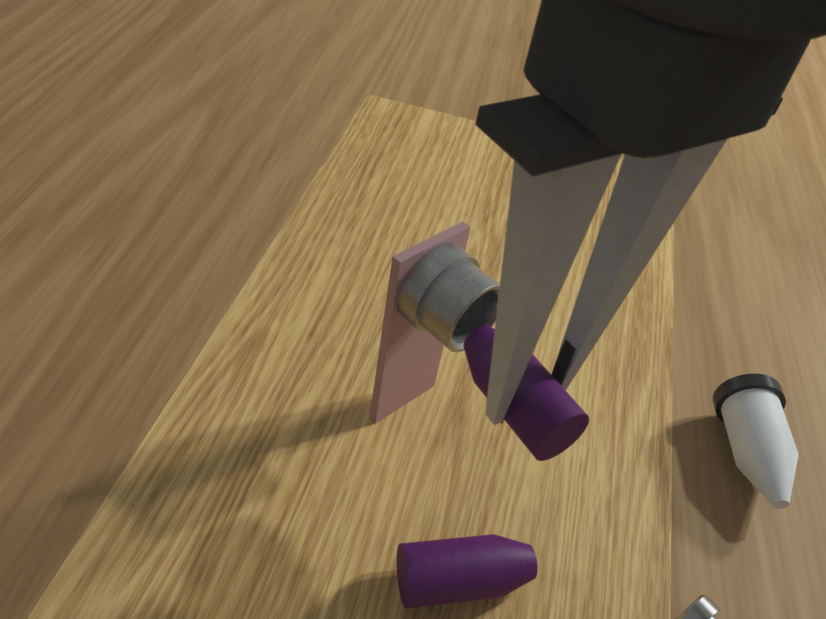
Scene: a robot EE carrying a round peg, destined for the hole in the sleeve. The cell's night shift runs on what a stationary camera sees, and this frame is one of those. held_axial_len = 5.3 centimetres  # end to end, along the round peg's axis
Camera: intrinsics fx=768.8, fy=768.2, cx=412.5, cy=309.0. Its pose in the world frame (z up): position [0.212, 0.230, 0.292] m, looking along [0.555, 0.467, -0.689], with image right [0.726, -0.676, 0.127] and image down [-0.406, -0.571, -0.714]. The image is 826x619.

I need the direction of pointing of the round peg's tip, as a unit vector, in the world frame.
[0.20, 0.98, 0.01]

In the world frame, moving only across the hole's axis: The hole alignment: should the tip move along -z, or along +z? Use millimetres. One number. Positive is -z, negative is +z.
-2.5

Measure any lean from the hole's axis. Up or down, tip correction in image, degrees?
Down 9°

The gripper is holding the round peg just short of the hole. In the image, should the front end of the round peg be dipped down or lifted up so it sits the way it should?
down

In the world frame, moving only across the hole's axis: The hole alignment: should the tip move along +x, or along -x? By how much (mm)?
+x, 5.5 mm

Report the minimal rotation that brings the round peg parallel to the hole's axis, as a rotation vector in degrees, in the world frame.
[0, 0, 11]

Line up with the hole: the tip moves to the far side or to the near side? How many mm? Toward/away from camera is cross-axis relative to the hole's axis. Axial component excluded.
Far side, 1.7 mm

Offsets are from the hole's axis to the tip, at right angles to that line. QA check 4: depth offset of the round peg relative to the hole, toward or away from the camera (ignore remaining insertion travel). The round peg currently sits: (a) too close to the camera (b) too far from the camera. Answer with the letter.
a

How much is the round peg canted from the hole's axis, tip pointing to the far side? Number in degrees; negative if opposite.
7

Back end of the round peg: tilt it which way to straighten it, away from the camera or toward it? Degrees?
Away from the camera, 7°
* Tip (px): [477, 338]
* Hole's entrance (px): [478, 319]
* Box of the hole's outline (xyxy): [454, 292, 500, 346]
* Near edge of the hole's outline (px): [467, 310]
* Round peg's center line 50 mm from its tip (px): [557, 431]
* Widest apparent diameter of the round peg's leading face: 34 px
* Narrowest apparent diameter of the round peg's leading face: 17 px
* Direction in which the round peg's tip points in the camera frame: [-0.52, -0.64, 0.56]
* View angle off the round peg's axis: 61°
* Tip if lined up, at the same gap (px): [488, 327]
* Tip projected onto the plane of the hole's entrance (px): [467, 329]
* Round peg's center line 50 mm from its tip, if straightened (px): [576, 419]
